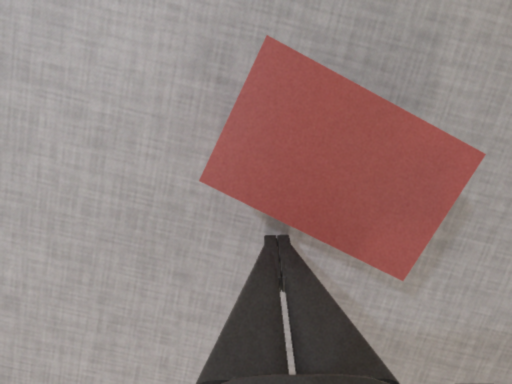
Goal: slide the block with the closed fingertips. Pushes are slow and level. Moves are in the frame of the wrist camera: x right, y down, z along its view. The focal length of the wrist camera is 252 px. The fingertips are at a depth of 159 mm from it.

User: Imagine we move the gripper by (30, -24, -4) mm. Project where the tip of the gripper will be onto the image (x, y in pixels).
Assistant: (326, 203)

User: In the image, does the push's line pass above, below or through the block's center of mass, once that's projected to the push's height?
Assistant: Below it

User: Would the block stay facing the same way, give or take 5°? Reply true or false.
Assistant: false
